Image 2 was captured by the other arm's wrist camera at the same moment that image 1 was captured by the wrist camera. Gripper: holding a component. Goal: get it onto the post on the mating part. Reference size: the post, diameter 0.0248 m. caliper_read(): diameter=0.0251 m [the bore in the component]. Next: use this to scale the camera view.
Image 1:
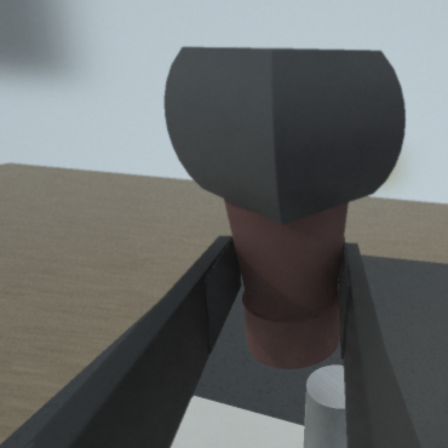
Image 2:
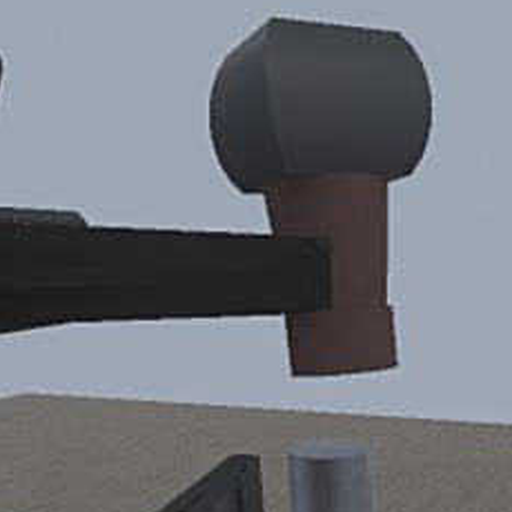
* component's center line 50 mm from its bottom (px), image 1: (288, 208)
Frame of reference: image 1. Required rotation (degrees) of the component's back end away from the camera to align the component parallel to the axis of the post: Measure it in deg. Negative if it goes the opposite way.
5
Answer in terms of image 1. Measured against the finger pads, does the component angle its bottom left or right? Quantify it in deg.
right, 3 deg
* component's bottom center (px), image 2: (344, 371)
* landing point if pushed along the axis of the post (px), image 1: (292, 382)
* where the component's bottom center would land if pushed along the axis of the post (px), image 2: (346, 435)
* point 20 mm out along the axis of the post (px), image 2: (326, 382)
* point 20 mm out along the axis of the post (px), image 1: (342, 341)
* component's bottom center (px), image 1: (294, 337)
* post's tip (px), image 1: (338, 385)
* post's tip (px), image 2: (329, 448)
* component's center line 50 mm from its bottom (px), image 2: (327, 204)
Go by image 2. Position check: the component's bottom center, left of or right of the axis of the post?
right
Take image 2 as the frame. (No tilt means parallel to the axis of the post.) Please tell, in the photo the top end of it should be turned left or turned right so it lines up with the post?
right
